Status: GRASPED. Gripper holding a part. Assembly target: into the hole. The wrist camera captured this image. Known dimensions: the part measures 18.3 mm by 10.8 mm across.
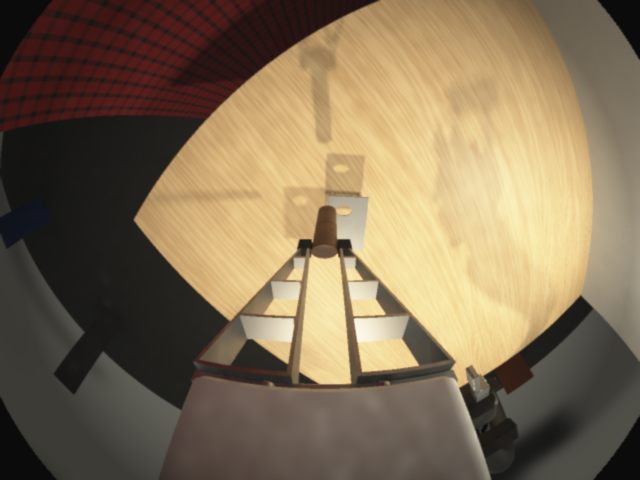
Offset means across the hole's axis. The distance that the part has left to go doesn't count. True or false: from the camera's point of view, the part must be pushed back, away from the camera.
True
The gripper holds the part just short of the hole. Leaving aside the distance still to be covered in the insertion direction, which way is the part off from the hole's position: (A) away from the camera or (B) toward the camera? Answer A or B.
B
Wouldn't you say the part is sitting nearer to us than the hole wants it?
Yes
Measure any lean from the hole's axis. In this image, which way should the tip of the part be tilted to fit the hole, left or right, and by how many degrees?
Left, 2 degrees
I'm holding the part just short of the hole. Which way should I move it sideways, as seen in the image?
Right.
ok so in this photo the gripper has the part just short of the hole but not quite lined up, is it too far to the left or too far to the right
too far to the left
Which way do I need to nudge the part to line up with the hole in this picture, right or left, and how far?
Right, 17.4 mm
